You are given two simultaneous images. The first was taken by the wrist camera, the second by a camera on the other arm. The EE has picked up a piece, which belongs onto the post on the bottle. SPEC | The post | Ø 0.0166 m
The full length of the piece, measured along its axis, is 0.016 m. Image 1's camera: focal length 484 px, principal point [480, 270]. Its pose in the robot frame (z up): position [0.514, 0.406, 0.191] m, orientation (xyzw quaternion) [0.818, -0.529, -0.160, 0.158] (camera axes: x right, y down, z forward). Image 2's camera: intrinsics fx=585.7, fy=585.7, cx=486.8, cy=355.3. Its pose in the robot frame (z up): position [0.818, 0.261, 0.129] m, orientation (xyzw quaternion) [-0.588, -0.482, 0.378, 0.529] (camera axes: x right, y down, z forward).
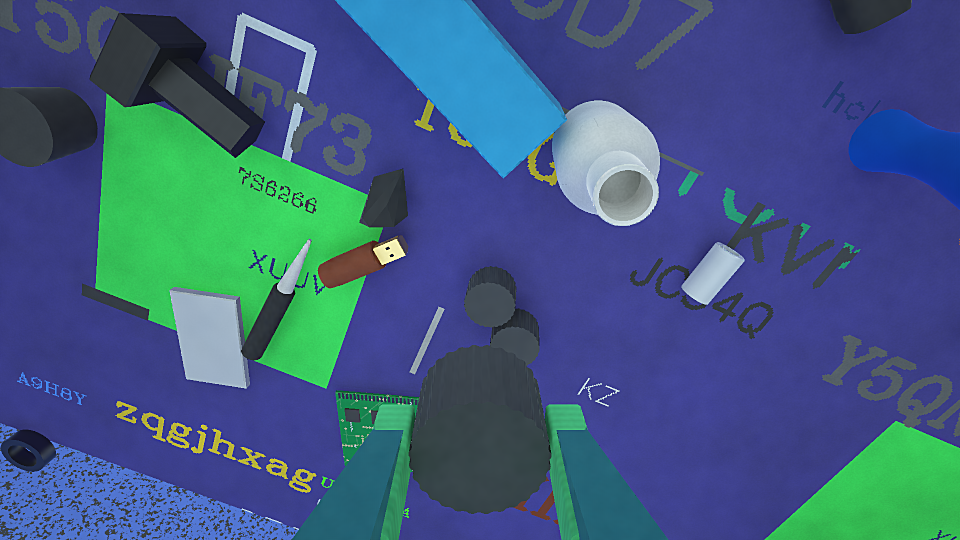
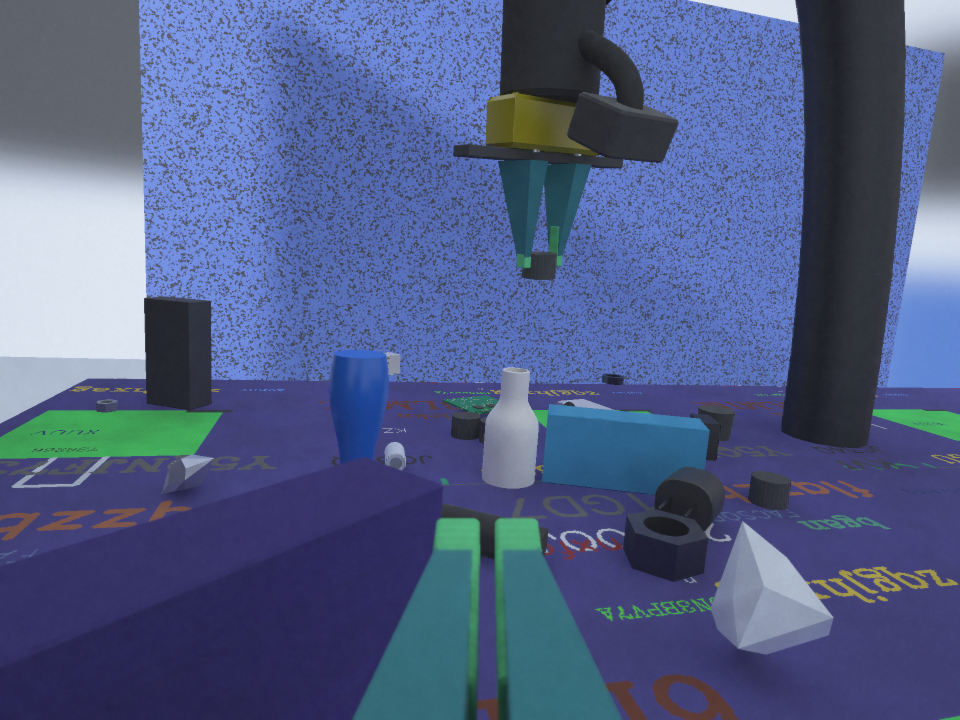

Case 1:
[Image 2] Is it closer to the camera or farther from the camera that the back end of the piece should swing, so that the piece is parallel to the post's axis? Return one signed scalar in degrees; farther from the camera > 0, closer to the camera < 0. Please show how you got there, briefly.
If it were straight, the piece would be seen about 89° from end-on
It's seen about 82° from end-on
Its back end leans 89 - 82 = 7° closer to the camera, so its leading end points farther from the camera
Answer: +7
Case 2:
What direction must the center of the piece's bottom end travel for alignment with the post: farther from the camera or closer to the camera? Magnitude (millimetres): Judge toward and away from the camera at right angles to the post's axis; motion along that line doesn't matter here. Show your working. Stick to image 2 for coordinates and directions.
Image 2: leading end at [538, 277], post at [516, 370]
Image 1: leading end at [479, 396], post at [625, 196]
Let g be the gap along the axis, d the offset away from image 2's camera, and s the offset to the right in image 2
s ≈ 9.5 mm
In image 2 it looks 60.5 mm out along the axis: 0.98 g + 0.18 d = 60.5
In image 1 it looks -39.2 mm across the axis (right is positive): -0.98 d - 0.22 s = -39.2
Solving: g = 54.8 mm, d = 37.9 mm
Answer: Closer, 37.9 mm
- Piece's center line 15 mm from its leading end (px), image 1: [479, 456]
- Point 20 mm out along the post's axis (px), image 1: [641, 222]
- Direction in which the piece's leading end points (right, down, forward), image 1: [0.00, -0.37, 0.93]
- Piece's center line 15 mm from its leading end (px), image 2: [539, 254]
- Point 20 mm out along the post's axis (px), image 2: [518, 336]
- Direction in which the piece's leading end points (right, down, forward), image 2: [-0.03, 0.96, 0.26]
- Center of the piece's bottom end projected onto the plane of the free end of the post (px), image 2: [532, 361]
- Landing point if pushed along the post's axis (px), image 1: [498, 268]
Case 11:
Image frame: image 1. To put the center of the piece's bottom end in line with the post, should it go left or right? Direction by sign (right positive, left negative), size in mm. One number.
+36.3
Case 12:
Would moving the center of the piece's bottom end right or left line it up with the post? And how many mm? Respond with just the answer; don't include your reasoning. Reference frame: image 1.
Right, 36.3 mm
